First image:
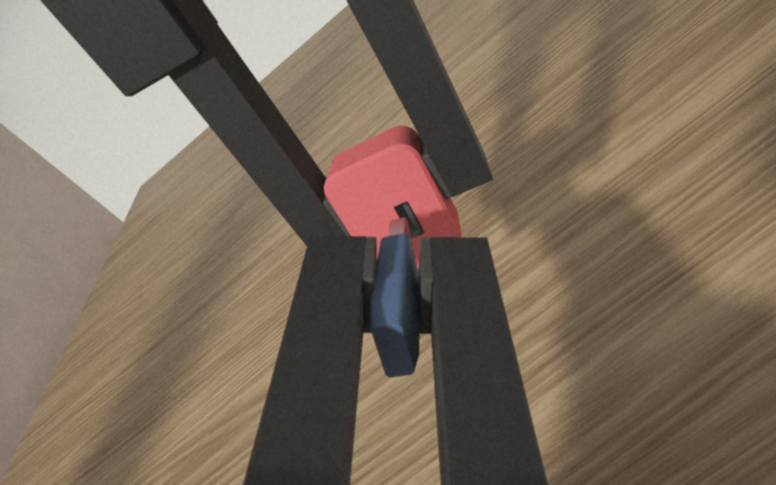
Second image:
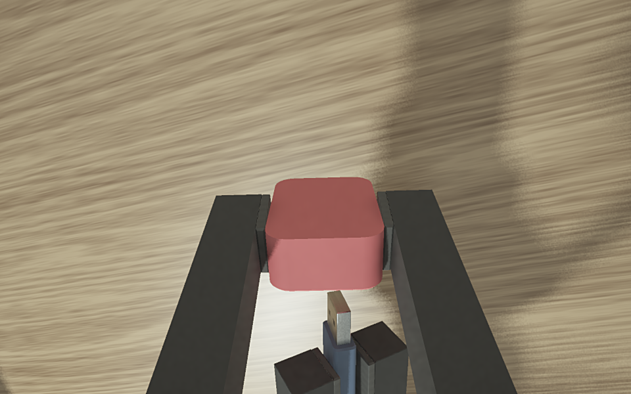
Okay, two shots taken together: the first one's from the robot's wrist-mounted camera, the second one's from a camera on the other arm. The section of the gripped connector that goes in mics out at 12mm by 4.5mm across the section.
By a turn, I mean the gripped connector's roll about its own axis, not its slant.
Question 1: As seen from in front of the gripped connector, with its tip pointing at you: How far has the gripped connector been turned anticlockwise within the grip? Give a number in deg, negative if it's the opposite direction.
-14

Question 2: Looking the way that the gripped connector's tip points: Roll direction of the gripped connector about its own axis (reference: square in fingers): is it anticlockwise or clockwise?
anticlockwise
